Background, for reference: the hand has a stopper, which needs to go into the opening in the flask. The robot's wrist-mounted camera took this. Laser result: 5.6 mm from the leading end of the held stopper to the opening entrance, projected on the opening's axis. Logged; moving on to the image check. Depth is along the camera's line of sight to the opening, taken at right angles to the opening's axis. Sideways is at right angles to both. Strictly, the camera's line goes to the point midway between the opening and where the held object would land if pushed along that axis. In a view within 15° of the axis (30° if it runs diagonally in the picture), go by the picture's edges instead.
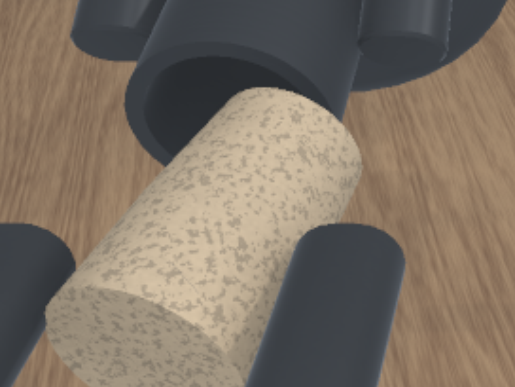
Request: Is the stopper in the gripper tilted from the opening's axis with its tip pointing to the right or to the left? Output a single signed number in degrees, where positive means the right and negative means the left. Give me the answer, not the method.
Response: 13.1
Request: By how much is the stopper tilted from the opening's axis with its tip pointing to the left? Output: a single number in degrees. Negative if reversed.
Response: -13.1
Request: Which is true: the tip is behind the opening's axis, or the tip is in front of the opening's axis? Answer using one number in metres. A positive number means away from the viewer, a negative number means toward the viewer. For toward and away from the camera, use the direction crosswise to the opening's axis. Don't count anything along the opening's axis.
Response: -0.0048
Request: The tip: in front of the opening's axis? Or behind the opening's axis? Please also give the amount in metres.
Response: in front, 0.0048 m
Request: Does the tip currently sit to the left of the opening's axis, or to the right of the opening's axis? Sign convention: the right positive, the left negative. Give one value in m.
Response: 0.0076
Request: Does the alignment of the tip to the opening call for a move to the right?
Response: no
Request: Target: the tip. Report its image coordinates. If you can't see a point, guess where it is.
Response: (292, 145)
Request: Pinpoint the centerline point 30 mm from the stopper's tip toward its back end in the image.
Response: (158, 341)
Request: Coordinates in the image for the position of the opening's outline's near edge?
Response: (250, 62)
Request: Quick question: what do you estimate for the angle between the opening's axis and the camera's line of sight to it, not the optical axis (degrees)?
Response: 45.9 degrees
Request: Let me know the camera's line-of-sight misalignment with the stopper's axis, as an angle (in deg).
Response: 52.3 degrees
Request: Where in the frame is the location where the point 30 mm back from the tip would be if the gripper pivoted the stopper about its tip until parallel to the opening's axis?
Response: (228, 350)
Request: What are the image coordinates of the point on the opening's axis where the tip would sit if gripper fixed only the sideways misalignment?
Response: (219, 153)
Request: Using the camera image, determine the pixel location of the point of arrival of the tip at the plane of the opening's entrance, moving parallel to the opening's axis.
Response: (301, 113)
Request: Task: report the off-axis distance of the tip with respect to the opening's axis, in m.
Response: 0.0090 m
